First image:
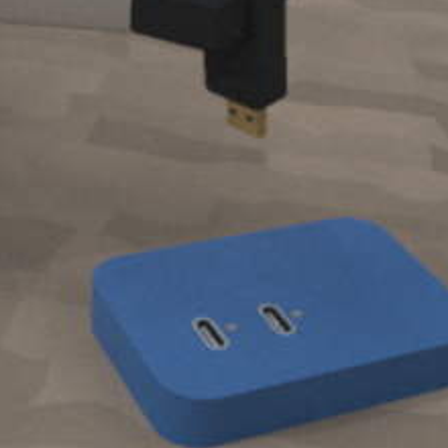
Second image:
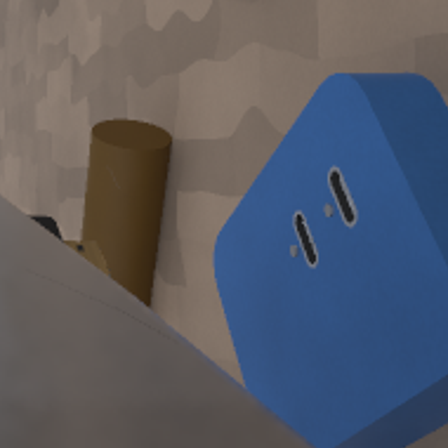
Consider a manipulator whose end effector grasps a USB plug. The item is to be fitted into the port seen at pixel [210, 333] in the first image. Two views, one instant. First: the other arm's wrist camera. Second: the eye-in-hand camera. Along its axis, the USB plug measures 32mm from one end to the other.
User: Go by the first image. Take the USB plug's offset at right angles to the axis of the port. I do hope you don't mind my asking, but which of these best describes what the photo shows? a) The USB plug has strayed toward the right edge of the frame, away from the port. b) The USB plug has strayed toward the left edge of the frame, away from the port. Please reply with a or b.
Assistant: a

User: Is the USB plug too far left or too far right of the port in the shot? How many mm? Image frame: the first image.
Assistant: Right, 2.5 mm

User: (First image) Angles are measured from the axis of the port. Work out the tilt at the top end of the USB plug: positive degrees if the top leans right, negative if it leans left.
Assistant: -7°

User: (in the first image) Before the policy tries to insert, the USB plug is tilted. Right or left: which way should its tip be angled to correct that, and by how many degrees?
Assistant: Left, 7 degrees

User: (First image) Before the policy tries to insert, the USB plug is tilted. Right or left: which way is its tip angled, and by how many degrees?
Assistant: Right, 7 degrees

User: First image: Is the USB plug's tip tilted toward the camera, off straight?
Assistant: No.

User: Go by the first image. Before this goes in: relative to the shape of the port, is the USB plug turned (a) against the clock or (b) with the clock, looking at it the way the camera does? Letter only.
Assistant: a

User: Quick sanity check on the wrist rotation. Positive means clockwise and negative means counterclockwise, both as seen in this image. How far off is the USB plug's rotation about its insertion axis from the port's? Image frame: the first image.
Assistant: -20°

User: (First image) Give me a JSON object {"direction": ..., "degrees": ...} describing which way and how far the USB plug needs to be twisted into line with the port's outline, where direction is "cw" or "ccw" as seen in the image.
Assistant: {"direction": "cw", "degrees": 20}

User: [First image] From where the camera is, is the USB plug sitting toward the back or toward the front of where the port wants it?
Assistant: back

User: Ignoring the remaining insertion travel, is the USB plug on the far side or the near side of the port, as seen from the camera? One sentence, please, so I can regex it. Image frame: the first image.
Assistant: It is on the far side.
